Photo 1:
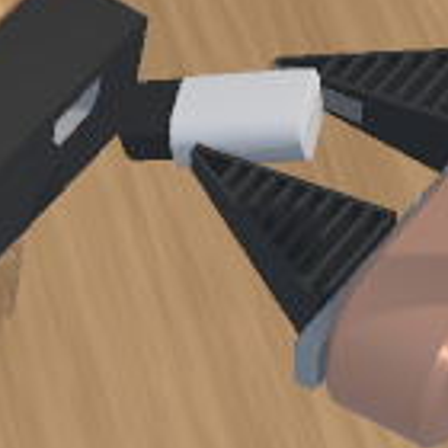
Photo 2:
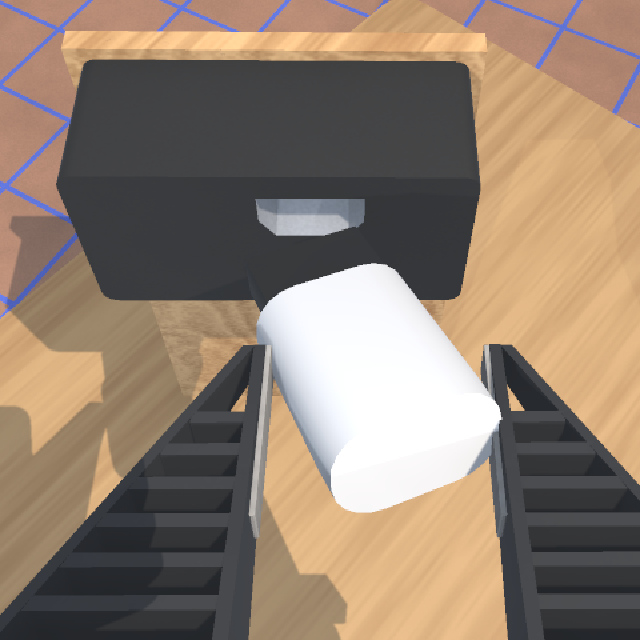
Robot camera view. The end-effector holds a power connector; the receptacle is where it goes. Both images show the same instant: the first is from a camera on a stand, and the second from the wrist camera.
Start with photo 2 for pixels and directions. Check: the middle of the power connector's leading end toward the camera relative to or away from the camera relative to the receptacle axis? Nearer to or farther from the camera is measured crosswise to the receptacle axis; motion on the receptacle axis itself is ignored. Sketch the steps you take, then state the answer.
Photo 2: leading end at (304, 270), receptacle at (311, 217)
Photo 1: leading end at (132, 125), receptacle at (76, 114)
Let g be the gap along the axis, d the offset away from photo 2's camera, and s the offset to the right in photo 2
s ≈ -0.8 mm
In photo 2 it looks 8.9 mm out along the axis: 0.83 g + 0.56 d = 8.9
In photo 1 it looks -4.8 mm across the axis (down is positive): 0.65 d - 0.76 s = -4.8
Solving: g = 16.3 mm, d = -8.3 mm
So: toward

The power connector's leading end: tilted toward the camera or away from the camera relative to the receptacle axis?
away

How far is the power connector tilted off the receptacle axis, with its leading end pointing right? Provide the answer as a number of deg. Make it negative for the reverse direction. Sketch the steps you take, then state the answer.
Leading end at (304, 270)
30 mm back along its center line: (372, 379)
If it were straight, that would be at (298, 442)
The difference has a component of 69.9 px right
At about 6.86 px/mm, that's 69.9 / 6.86 = 10.2 mm
Its tail end leans asin(10.2 / 30) = 20° that way, so its leading end points left
So: -20

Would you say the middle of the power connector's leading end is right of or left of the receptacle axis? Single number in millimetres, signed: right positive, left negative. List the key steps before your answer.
Leading end at (304, 270), receptacle at (311, 217)
Gap along the axis ≈ 16.4 mm
Pushed straight in, it lands at (307, 191)
Its miss has a component of 4.6 px left
Scale that way ≈ 5.53 px/mm
Offset = 4.6 / 5.53 = 0.8 mm
So: -0.8

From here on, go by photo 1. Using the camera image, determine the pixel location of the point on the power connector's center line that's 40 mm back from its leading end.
(288, 115)

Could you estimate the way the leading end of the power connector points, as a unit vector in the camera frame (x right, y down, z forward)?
[-0.89, 0.00, 0.45]

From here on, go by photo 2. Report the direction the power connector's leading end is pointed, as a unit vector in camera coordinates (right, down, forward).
[-0.38, -0.46, 0.80]

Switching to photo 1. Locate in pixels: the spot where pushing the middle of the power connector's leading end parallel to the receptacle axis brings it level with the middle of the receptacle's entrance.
(78, 93)

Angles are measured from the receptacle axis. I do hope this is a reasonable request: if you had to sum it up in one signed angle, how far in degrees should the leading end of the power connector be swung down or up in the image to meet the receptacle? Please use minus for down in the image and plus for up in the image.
+32°
